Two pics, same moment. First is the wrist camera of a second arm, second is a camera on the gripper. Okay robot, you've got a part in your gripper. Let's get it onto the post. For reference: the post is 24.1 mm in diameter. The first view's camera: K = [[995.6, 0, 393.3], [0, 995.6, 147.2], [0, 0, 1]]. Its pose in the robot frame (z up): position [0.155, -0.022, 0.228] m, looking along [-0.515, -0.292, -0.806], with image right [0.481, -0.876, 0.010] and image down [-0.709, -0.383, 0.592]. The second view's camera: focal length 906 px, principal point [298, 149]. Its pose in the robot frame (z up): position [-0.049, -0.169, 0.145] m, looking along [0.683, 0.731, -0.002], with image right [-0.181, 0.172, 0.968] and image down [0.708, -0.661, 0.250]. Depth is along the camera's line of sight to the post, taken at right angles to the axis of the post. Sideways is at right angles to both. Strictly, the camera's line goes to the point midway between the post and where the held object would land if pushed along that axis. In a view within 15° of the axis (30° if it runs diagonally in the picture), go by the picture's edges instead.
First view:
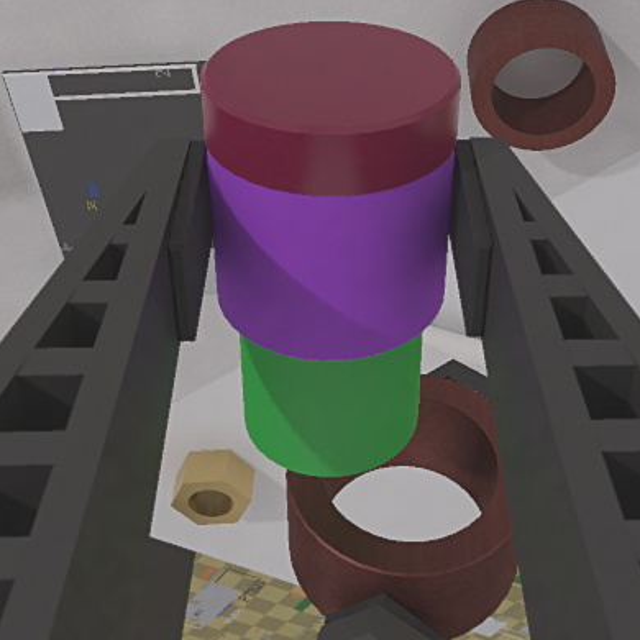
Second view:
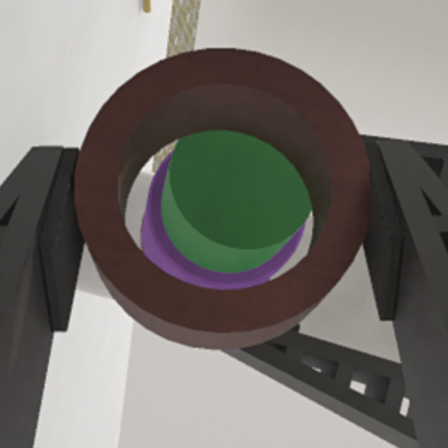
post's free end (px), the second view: [245, 174]
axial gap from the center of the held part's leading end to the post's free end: 13 mm
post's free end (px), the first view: [331, 409]
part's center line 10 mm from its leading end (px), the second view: [223, 198]
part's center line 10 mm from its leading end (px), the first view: [406, 505]
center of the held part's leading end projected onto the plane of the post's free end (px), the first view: [413, 397]
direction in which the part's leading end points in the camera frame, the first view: [0.03, -0.83, -0.56]
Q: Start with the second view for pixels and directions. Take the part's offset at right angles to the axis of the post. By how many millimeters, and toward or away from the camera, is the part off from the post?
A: 12 mm toward the camera.
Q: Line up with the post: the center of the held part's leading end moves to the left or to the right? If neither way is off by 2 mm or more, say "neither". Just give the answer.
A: neither
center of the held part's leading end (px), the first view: [409, 463]
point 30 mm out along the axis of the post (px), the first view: [331, 555]
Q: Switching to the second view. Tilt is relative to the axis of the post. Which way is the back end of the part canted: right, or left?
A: It's canted left.
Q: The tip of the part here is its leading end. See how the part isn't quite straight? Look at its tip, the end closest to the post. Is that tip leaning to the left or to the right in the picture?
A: Right
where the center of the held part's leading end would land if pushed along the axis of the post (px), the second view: [210, 237]
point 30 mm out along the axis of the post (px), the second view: [280, 110]
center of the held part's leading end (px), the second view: [220, 218]
